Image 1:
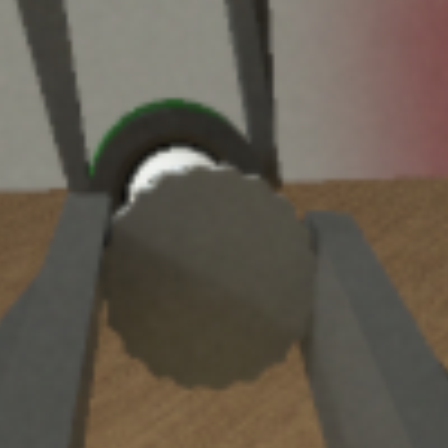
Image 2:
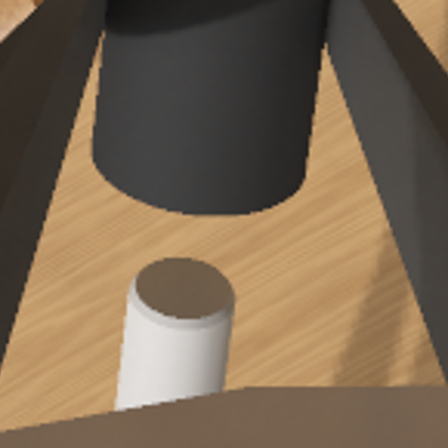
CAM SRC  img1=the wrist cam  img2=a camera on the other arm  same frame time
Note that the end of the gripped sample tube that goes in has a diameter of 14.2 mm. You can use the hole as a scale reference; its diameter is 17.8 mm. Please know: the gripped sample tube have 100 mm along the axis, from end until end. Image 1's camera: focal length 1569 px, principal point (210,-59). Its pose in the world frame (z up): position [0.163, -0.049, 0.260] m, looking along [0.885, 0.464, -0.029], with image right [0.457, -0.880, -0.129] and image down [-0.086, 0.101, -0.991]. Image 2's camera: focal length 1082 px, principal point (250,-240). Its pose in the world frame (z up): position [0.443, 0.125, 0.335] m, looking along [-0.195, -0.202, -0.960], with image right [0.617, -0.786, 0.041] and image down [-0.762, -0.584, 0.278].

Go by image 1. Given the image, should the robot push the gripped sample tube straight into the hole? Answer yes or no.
Yes. It's lined up and straight, so slide it straight in.
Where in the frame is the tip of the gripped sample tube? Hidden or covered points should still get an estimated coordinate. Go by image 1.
(180,199)
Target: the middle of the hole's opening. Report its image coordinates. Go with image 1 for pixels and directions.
(178,199)
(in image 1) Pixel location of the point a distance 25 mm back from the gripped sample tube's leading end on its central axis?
(184,211)
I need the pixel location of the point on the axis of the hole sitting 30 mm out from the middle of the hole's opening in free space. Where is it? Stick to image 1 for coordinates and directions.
(183,212)
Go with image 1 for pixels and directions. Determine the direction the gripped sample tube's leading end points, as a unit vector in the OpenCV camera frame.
[-0.04, 0.10, 0.99]
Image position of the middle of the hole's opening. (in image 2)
(199,154)
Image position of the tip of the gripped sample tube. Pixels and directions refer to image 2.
(183,286)
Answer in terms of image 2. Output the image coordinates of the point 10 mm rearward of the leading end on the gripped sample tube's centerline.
(175,354)
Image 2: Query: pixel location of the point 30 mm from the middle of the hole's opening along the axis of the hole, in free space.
(173,360)
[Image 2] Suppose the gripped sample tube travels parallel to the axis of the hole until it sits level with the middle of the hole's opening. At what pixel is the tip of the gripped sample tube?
(199,159)
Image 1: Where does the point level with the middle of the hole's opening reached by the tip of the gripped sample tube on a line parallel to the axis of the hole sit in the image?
(177,192)
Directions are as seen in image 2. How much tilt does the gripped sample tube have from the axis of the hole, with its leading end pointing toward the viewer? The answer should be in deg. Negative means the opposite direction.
0.0
